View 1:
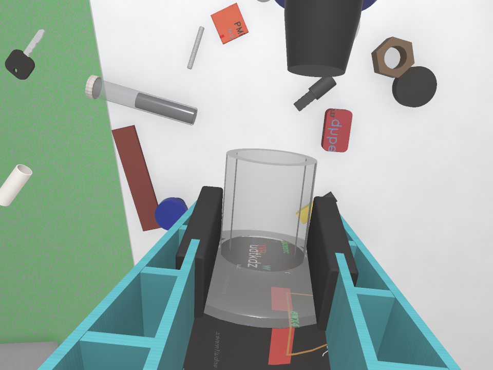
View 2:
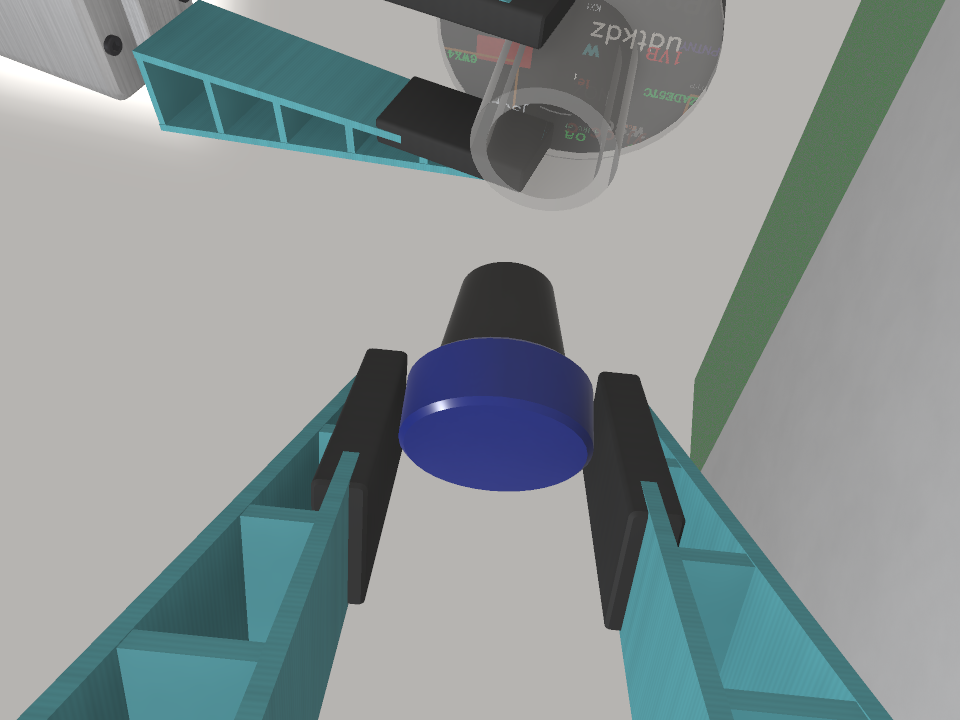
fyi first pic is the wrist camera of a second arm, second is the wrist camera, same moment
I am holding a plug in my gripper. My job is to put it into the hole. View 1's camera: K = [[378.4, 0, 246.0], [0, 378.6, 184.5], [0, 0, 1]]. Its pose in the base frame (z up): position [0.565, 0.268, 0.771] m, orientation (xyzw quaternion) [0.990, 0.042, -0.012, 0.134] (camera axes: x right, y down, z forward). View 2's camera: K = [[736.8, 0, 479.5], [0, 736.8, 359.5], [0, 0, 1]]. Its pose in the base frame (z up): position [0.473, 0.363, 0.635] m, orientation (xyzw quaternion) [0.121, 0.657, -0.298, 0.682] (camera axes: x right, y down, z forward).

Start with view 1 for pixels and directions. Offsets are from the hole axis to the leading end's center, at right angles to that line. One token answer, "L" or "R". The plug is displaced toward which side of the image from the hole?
R

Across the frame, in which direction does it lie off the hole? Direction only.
right

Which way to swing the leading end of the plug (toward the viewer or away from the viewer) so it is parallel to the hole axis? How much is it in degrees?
away, 9 deg

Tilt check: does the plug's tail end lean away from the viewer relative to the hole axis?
yes
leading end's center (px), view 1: (315, 71)
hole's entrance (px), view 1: (271, 156)
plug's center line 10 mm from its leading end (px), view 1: (319, 38)
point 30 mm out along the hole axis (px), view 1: (281, 61)
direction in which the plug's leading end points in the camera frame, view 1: [-0.09, 0.99, 0.10]
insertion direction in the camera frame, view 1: [-0.08, 0.97, 0.25]
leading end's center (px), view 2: (507, 293)
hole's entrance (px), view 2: (542, 154)
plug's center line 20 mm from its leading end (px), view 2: (500, 381)
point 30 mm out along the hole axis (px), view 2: (512, 262)
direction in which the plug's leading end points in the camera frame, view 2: [0.08, -0.82, 0.56]
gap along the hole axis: 28 mm
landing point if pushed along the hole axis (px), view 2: (534, 195)
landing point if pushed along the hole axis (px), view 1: (305, 159)
